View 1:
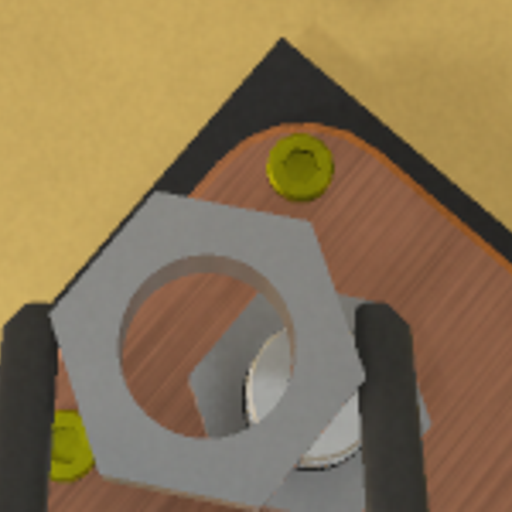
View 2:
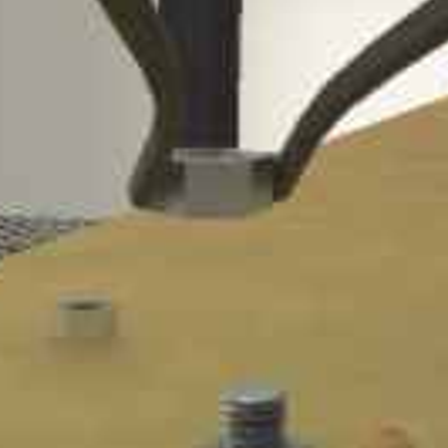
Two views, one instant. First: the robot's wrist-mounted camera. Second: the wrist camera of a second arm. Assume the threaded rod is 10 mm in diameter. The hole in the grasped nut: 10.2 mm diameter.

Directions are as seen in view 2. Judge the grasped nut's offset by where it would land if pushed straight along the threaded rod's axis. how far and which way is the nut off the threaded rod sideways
7.2 mm left

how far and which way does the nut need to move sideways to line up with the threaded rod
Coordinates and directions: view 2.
7.2 mm right

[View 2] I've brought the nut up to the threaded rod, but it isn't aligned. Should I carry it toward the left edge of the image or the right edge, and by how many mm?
The right edge, 7.2 mm

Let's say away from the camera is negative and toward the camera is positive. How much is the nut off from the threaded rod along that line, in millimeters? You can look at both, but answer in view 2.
+2.7 mm
